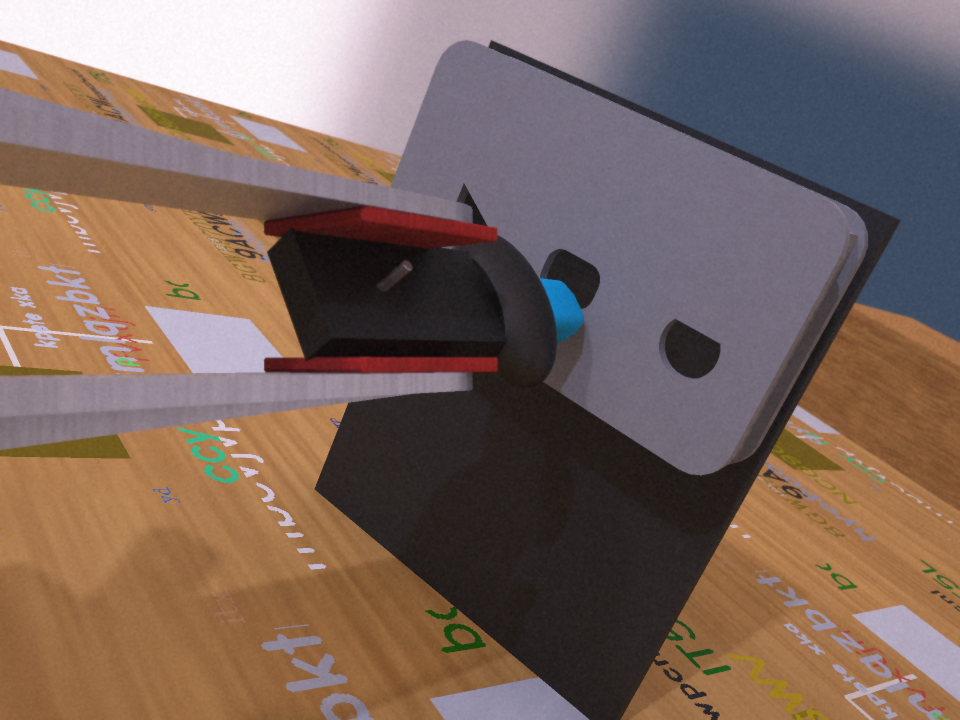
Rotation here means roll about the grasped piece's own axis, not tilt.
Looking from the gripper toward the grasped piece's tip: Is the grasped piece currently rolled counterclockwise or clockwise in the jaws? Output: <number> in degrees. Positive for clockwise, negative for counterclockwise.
-28.8
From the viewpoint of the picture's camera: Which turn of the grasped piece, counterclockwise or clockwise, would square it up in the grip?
clockwise
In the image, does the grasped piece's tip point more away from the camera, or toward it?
away
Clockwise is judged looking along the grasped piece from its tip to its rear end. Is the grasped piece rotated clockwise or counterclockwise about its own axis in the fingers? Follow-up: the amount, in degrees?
28.8° clockwise
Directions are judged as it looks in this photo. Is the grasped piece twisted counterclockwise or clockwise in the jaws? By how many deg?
28.8° counterclockwise
